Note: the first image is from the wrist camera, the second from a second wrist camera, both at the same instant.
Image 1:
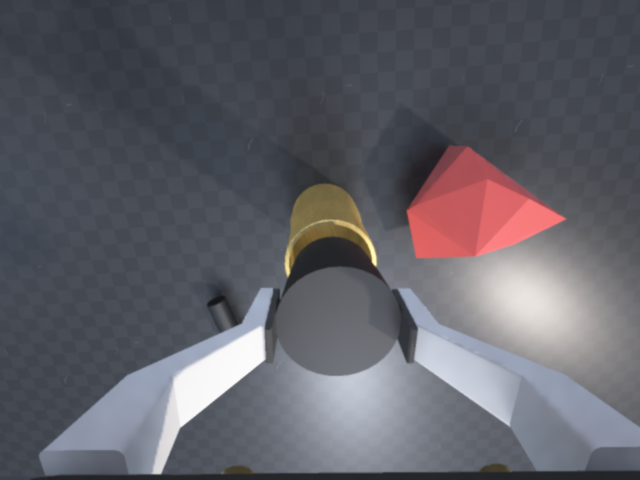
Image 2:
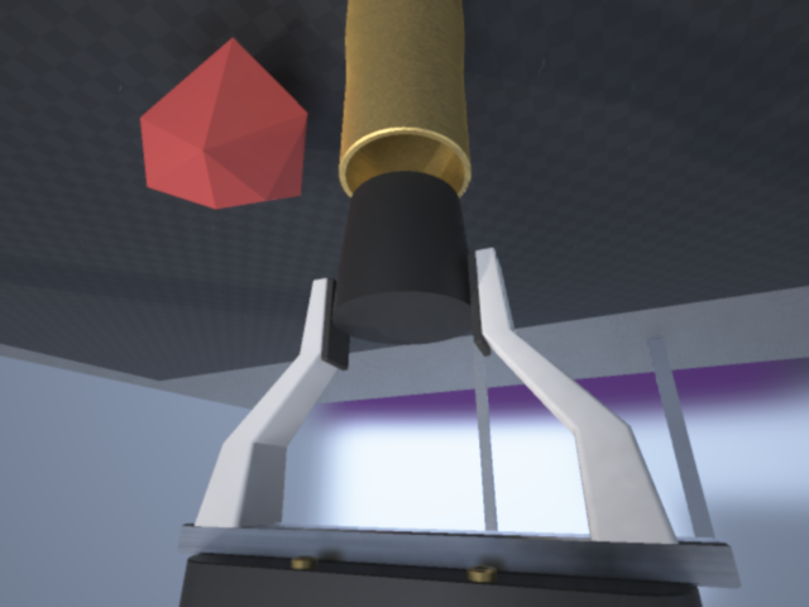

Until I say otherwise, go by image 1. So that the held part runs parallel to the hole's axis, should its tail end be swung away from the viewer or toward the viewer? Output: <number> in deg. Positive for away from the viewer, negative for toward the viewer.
0
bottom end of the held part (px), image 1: [332, 274]
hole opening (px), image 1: [330, 264]
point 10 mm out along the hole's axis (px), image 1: [332, 274]
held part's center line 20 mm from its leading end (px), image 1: [335, 300]
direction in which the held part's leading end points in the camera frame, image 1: [-0.02, -0.32, 0.95]
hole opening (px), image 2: [405, 179]
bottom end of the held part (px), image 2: [405, 208]
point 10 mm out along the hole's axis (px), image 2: [405, 208]
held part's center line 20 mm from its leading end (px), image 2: [405, 272]
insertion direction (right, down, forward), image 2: [0.00, -0.92, 0.40]
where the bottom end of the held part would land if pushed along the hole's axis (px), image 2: [405, 179]
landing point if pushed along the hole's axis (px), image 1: [330, 264]
